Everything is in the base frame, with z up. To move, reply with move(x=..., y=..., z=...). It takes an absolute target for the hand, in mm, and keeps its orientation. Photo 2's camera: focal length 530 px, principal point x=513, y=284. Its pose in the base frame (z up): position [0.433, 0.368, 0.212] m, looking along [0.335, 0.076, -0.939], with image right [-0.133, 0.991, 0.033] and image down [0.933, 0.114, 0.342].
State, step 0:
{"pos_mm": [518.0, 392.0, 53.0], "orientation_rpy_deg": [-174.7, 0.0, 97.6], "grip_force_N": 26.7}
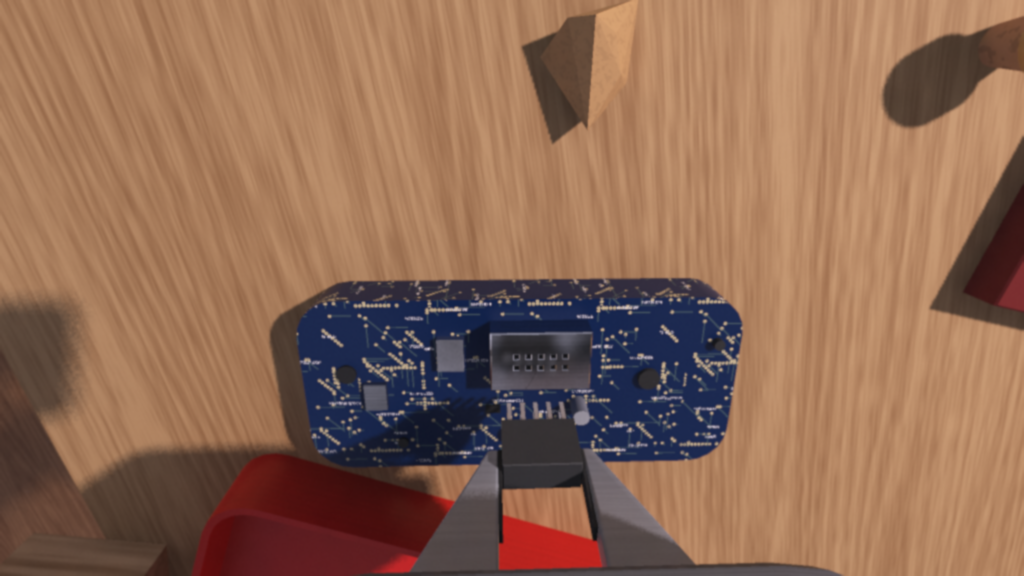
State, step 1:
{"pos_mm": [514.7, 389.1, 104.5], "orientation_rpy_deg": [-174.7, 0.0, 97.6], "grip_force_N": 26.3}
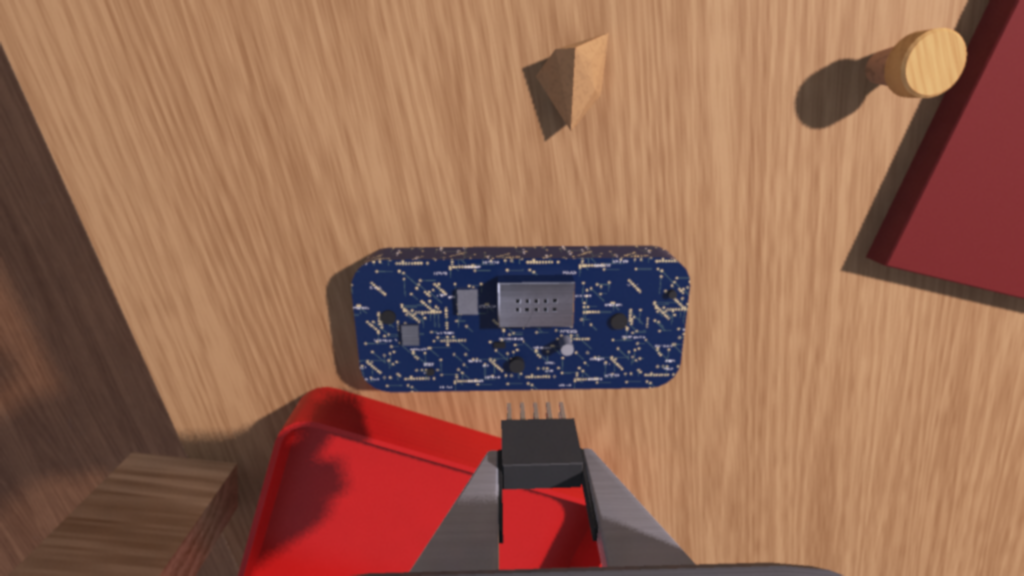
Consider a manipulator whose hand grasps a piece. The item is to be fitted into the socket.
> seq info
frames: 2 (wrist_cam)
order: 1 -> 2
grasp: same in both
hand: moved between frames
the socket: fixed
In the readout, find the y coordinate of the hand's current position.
389.1

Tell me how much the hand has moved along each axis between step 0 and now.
[-3.3, -2.9, 51.5]

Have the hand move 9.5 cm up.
move(x=514.7, y=389.1, z=199.5)
